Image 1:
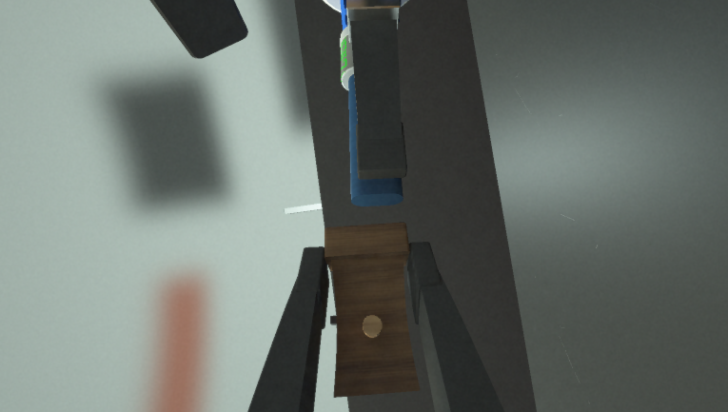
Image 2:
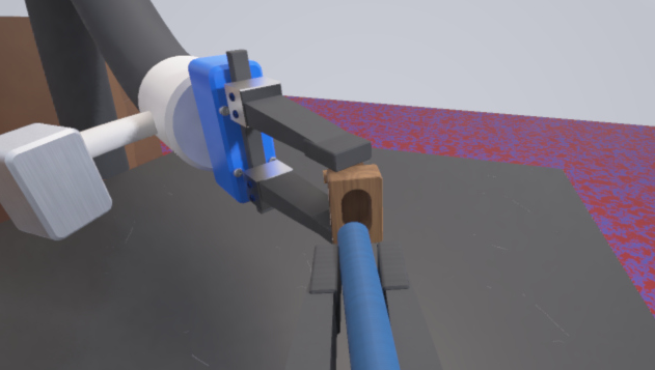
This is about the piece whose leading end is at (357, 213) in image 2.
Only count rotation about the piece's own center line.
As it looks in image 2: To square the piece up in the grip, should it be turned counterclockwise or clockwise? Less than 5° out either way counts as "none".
none
